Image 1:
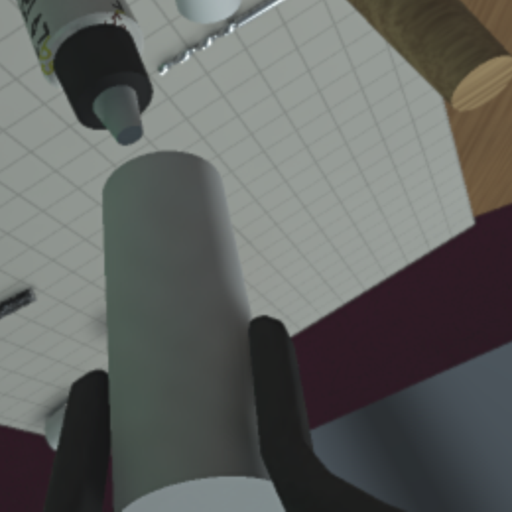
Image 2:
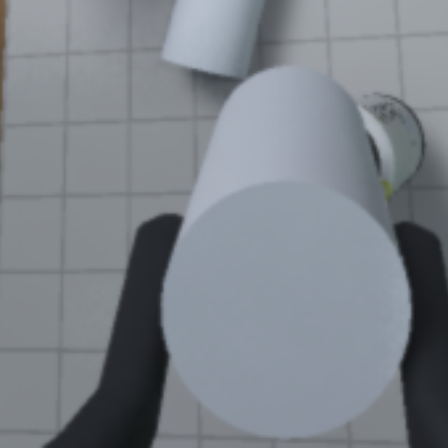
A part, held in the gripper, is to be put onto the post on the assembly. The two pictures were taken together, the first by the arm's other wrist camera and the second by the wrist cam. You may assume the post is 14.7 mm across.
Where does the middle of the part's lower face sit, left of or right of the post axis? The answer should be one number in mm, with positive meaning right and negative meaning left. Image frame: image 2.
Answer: -0.2
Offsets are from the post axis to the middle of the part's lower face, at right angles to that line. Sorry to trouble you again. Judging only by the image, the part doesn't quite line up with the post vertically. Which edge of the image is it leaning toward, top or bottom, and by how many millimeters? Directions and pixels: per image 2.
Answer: Top, 4.5 mm
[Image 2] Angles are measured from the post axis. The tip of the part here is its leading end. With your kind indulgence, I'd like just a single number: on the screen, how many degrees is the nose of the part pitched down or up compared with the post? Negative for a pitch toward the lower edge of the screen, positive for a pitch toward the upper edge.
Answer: +12°
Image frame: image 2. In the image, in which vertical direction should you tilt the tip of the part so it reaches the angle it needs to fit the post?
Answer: Down
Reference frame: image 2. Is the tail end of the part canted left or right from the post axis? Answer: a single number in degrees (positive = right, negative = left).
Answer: 11
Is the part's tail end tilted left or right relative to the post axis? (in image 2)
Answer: Right
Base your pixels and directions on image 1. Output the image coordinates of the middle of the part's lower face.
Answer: [162, 192]
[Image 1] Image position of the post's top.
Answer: [130, 135]
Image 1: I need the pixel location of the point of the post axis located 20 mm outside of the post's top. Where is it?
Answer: [178, 243]
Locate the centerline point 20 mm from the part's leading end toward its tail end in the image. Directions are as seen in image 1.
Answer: [178, 311]
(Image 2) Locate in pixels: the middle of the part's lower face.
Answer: [290, 143]
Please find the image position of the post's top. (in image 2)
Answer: [306, 176]
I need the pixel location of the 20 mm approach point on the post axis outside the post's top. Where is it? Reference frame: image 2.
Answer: [271, 193]
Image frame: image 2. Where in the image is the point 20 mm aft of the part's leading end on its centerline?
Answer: [288, 200]
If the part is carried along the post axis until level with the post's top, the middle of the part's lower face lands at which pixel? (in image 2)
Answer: [305, 139]
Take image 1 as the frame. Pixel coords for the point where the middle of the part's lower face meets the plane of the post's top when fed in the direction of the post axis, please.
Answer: [142, 148]
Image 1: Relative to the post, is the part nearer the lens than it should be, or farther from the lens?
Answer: Farther
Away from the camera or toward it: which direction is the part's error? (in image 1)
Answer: Away from the camera.
